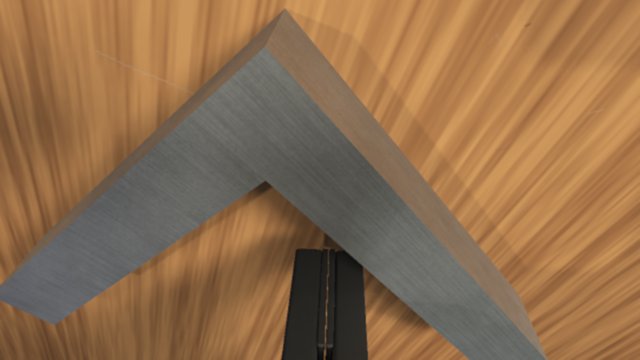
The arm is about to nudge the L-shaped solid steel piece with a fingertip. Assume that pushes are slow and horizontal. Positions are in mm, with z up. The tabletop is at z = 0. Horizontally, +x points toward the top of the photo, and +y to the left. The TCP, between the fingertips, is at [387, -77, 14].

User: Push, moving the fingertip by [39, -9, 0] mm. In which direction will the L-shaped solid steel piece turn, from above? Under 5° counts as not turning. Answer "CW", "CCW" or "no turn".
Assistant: CCW
